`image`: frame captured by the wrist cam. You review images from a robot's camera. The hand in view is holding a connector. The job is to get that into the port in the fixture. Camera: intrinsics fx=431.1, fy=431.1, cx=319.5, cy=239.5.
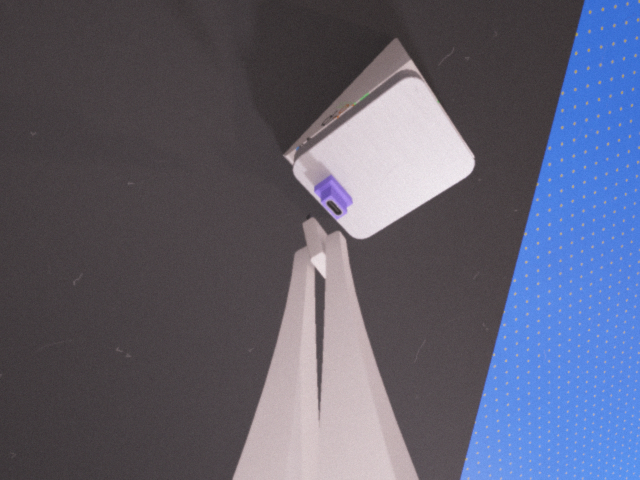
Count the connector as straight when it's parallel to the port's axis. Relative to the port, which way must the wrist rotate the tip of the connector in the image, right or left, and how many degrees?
Right, 8 degrees
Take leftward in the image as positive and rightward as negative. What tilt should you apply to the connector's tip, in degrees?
-8°
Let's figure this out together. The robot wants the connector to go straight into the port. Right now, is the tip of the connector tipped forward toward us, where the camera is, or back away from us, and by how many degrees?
Back away from us, 7 degrees.
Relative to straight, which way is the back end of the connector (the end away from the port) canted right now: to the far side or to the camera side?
Camera side
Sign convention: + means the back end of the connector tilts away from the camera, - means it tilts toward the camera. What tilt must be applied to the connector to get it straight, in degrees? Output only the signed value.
+7
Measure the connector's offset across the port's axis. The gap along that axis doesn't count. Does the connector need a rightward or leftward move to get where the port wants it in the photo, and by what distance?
Rightward, 9 mm
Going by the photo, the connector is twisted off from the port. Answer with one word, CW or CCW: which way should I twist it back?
CCW
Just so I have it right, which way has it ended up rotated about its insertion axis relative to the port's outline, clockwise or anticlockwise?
Clockwise
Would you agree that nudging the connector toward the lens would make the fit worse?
No
